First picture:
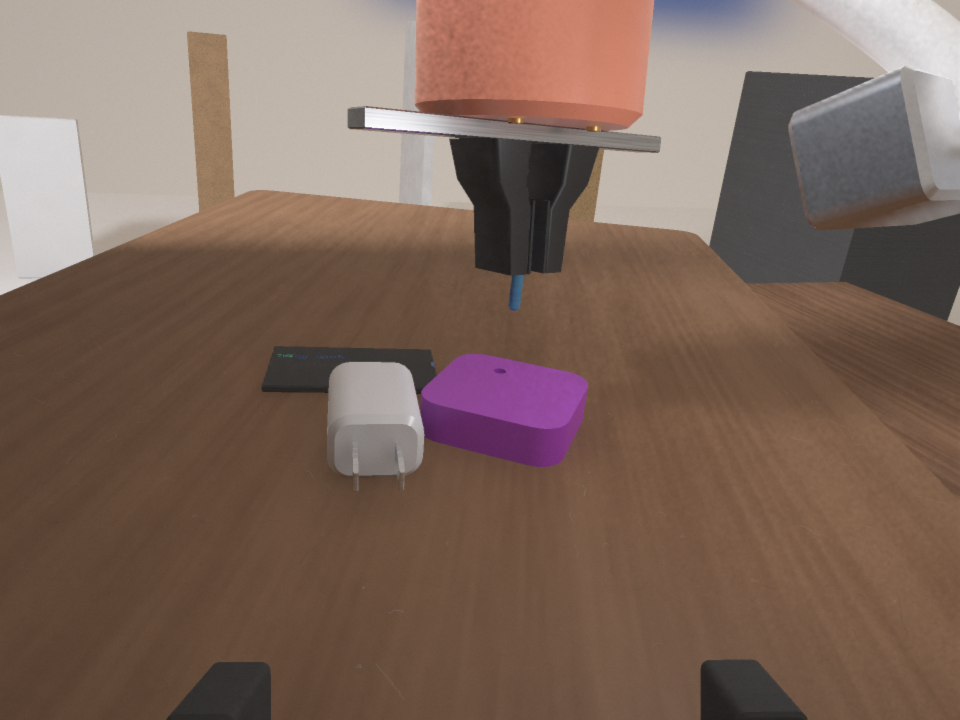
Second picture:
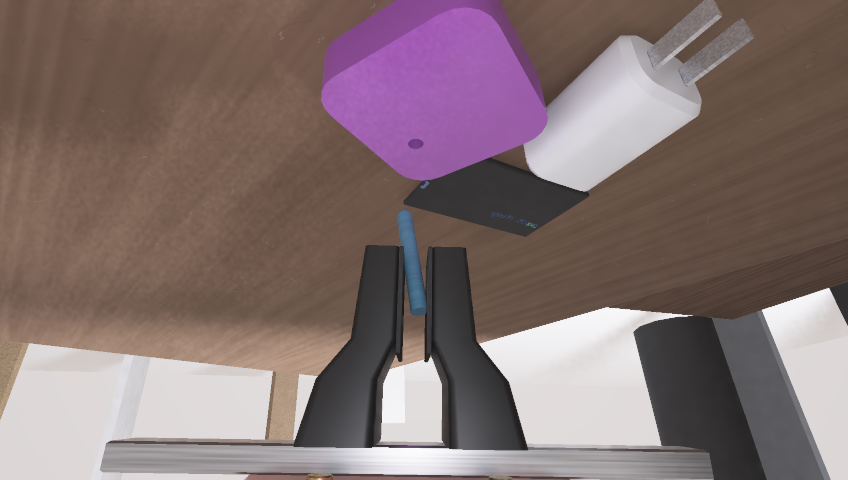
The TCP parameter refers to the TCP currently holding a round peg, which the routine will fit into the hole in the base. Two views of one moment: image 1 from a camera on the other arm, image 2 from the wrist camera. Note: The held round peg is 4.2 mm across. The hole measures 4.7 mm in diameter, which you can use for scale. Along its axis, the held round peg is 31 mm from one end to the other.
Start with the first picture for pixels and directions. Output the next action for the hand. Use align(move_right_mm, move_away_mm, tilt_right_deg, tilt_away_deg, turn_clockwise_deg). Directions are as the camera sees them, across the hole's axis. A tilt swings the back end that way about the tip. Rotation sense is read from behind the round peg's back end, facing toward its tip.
align(-2.7, -3.0, -1, 10, 0)

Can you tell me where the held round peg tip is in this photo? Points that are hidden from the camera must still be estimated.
[513, 310]

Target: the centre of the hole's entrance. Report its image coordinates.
[499, 371]

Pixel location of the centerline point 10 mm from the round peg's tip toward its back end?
[516, 285]

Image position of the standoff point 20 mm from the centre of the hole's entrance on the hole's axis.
[504, 321]

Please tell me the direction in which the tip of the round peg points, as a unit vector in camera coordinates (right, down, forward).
[-0.08, 0.84, 0.54]

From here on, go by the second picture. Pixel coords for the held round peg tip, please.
[403, 211]

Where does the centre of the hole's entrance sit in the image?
[415, 144]

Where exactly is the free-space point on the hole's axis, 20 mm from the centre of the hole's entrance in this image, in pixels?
[417, 199]

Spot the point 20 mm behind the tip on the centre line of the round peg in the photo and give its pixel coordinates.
[413, 272]

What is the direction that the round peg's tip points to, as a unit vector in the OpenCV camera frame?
[-0.15, -0.80, 0.58]

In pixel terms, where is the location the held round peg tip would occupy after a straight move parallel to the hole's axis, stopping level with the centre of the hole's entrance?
[402, 145]

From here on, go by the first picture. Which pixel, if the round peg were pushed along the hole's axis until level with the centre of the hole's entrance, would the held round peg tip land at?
[507, 368]
